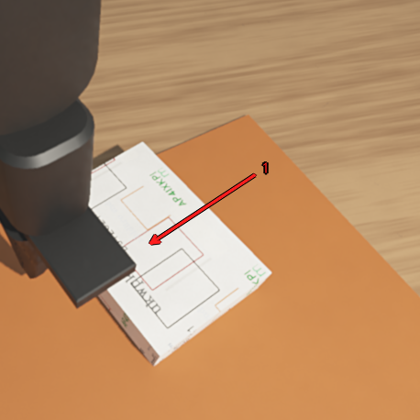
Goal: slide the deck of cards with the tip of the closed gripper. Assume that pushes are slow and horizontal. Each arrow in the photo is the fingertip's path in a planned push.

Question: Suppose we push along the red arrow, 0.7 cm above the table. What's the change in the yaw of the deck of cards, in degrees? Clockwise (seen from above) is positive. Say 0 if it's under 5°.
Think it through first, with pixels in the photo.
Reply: The push goes from (254, 175) to (151, 242).
In the photo, it goes mostly left.
The center of mass is at (147, 245).
The push's line passes through the center of mass.
Pushing left, through the center of mass, slides it with almost no turn.
Answer: 0
